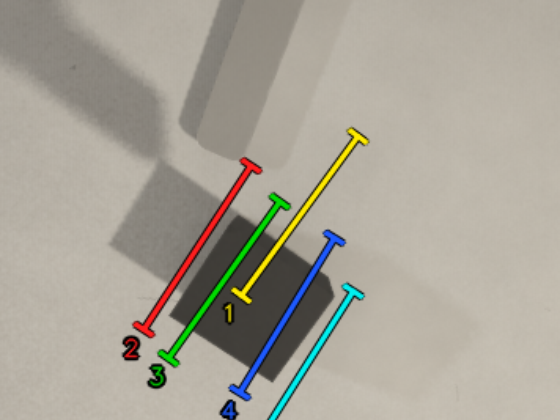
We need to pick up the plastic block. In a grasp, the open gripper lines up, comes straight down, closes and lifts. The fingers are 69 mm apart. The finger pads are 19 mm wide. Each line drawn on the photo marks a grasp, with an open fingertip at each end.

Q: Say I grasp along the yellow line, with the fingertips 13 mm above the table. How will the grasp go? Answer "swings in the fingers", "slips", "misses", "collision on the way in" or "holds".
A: collision on the way in
